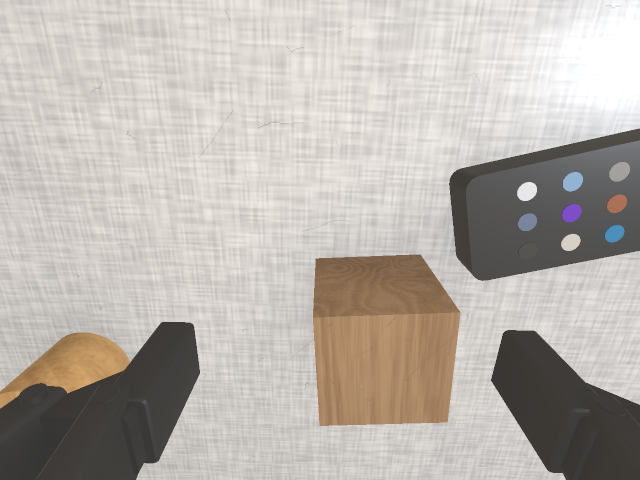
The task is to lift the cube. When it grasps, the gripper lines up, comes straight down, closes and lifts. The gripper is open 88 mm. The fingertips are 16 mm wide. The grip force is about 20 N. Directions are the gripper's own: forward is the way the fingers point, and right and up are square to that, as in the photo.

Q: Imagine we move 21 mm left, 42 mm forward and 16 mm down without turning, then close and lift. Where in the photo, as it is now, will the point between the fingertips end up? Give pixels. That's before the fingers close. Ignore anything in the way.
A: (289, 317)

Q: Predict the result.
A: A finger hits the cube on the way in.
